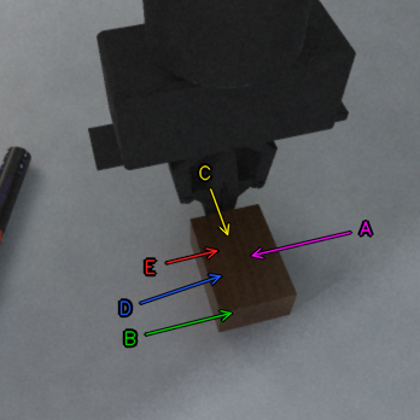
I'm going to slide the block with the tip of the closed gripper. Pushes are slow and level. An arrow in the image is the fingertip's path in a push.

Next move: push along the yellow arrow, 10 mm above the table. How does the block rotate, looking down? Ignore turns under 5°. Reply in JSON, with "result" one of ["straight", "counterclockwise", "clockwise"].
{"result": "straight"}

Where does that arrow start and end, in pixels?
From [210, 188] to [227, 234]
